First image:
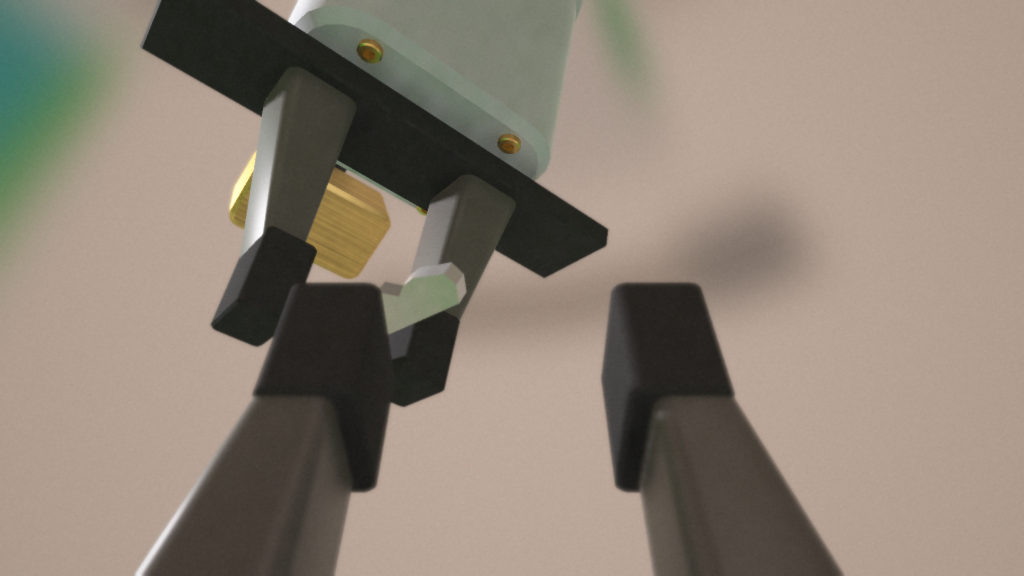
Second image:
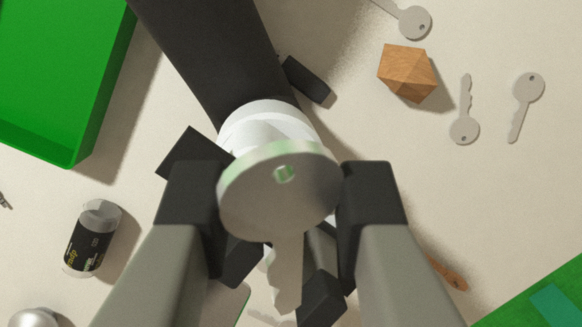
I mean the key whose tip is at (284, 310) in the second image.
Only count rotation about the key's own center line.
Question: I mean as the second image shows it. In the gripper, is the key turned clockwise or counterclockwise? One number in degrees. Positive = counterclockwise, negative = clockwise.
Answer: +17
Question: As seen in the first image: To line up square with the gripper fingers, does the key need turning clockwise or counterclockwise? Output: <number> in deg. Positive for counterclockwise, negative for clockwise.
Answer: +17
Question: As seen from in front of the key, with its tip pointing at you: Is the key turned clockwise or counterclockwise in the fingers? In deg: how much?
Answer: clockwise, 17°
